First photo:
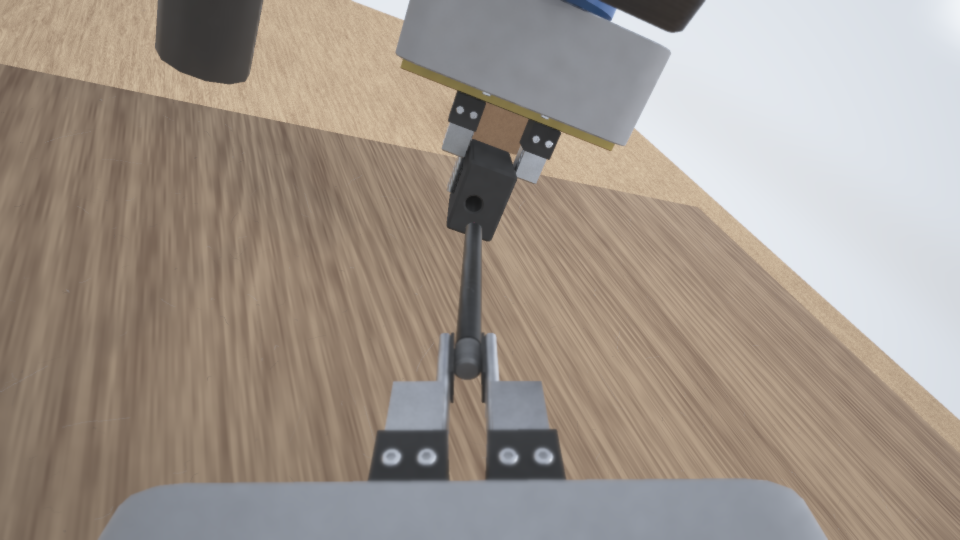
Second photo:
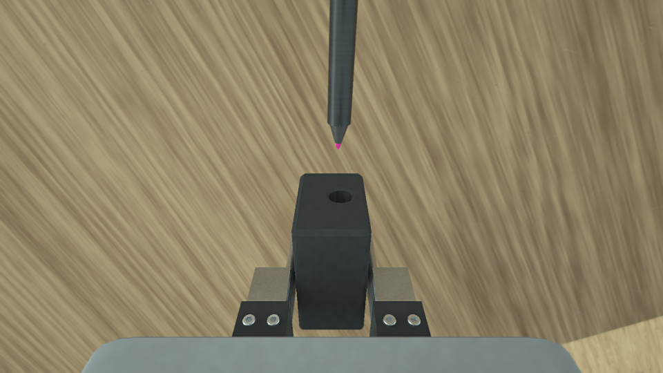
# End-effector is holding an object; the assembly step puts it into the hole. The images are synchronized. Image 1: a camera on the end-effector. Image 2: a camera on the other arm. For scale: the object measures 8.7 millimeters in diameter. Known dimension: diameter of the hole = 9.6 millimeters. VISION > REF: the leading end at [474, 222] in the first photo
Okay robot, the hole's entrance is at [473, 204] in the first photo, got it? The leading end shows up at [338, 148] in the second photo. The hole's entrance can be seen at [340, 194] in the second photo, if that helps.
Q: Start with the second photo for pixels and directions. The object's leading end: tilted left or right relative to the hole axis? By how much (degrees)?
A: 1.5 degrees left

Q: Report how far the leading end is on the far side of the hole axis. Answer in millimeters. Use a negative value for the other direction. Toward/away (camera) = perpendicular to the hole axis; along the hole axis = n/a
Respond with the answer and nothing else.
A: 3

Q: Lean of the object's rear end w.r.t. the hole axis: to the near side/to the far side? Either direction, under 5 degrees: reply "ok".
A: ok

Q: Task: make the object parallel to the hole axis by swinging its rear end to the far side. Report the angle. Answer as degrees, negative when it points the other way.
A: -0.6
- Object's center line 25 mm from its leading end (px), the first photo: [473, 241]
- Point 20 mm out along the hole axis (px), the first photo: [474, 217]
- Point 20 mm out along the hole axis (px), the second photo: [341, 149]
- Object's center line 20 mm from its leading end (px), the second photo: [340, 96]
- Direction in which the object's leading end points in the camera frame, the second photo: [-0.03, 0.86, 0.52]
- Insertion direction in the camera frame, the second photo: [0.00, 0.85, 0.52]
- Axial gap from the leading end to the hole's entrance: 19 mm
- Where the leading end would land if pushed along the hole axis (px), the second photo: [337, 190]
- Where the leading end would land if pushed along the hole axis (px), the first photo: [473, 210]

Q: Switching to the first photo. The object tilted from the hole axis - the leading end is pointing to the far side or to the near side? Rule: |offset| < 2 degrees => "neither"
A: neither
